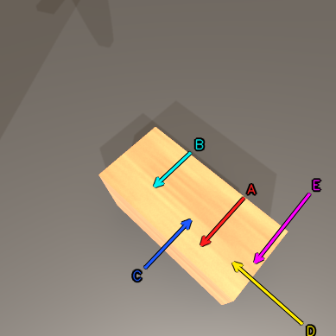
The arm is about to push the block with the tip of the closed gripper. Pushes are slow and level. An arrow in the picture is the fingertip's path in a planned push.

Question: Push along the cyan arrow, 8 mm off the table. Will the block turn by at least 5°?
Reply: Yes
